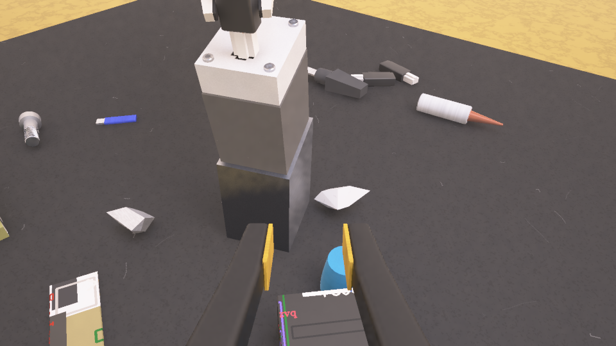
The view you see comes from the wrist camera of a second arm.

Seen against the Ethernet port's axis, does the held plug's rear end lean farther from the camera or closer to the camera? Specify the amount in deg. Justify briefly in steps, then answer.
If it were straight, the held plug would be seen about 55° from end-on
It's seen about 57° from end-on
Its rear end leans 57 - 55 = 2° farther from the camera, so its tip points closer to the camera
=> farther, 2°
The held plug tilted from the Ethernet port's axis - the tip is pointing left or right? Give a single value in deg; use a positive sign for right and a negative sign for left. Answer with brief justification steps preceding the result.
Tip at (246, 52)
20 mm back along its center line: (240, 17)
If it were straight, that would be at (241, 17)
The difference has a component of 1.1 px left
At about 2.08 px/mm, that's 1.1 / 2.08 = 0.5 mm
Its rear end leans asin(0.5 / 20) = 1° that way, so its tip points right
=> 1
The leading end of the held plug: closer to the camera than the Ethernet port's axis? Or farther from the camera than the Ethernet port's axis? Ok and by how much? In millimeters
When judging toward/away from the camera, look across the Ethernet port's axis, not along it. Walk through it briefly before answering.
Tip at (246, 52), Ethernet port at (244, 52)
Gap along the axis ≈ 1.6 mm
Pushed straight in, it lands at (247, 55)
Its miss has a component of 2.8 px closer to the camera
Scale that way ≈ 1.13 px/mm
Offset = 2.8 / 1.13 = 2.5 mm
=> closer, 2.5 mm
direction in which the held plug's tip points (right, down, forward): [0.05, 0.64, 0.77]
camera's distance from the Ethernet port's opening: 22.9 cm
